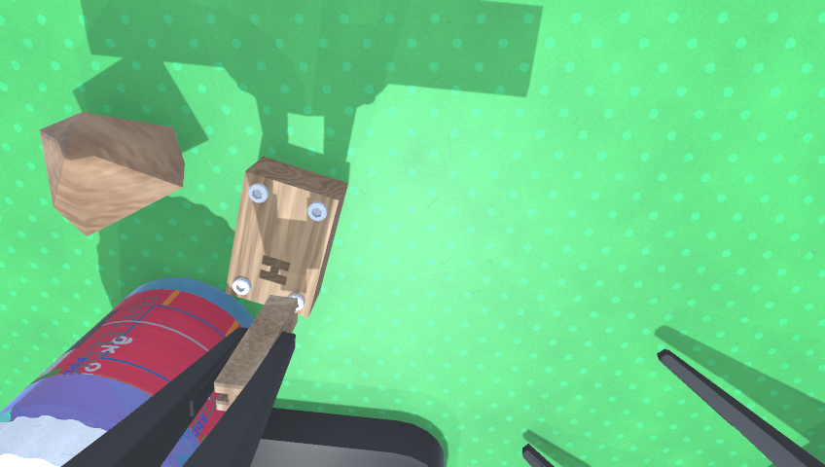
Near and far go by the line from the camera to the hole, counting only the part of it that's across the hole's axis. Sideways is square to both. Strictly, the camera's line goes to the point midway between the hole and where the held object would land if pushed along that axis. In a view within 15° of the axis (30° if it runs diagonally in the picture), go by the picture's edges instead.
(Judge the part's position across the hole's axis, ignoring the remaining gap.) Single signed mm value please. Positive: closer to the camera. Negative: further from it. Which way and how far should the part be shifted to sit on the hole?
3.7
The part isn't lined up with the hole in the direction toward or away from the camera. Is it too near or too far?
Too far
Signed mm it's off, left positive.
-9.2 mm
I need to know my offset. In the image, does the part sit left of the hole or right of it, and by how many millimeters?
Right of it, 9.2 mm
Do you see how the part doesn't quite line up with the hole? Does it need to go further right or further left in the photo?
It needs to go further left.
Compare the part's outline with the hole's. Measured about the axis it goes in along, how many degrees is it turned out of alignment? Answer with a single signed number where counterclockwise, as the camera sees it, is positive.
+12 degrees
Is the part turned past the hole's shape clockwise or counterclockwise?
counterclockwise
